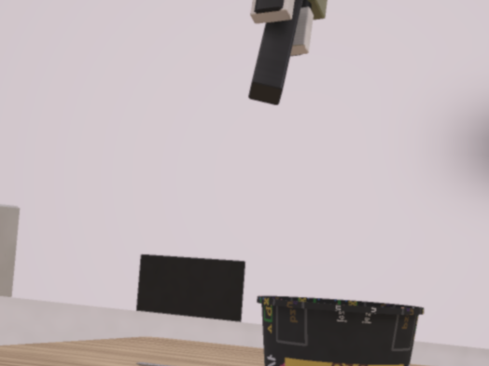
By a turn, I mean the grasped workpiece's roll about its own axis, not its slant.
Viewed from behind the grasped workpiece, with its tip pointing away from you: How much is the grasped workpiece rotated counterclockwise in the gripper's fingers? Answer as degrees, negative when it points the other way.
28

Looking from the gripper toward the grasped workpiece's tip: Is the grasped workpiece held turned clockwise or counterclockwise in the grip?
Counterclockwise
